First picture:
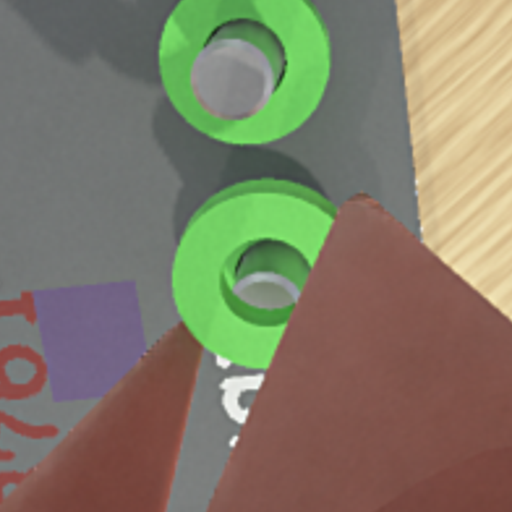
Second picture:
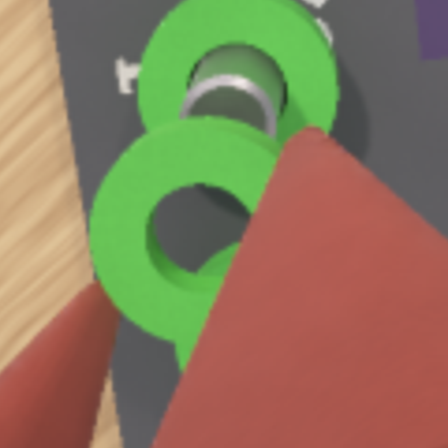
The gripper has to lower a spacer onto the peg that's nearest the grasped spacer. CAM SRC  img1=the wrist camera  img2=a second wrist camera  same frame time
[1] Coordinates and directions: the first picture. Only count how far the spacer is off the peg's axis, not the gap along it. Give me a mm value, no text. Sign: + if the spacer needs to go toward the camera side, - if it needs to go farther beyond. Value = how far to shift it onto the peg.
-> -8.6
